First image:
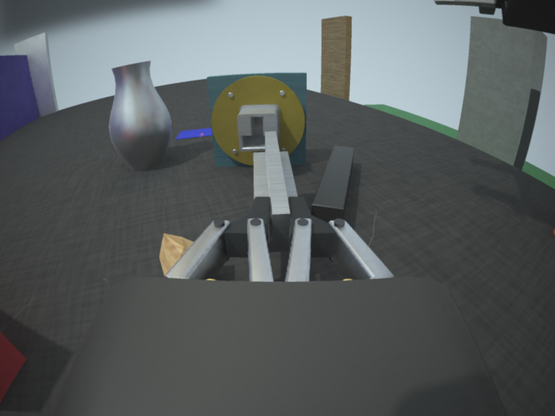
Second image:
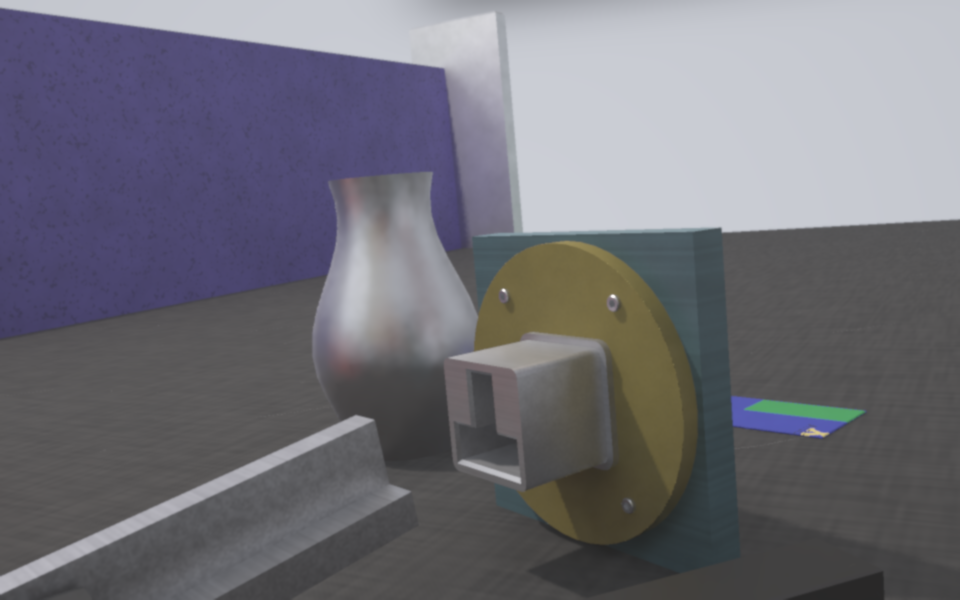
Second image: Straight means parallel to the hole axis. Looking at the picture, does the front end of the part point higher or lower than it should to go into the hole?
higher
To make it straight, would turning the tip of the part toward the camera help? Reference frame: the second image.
Yes
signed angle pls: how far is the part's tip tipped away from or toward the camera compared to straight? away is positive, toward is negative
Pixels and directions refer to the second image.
+2°
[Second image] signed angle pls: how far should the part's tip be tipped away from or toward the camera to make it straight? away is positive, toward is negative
-2°
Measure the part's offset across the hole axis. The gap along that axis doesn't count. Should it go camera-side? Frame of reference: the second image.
No.
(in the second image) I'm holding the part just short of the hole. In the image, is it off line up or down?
down
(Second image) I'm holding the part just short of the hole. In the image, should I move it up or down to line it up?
up
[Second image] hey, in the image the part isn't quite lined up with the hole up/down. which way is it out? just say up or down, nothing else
down
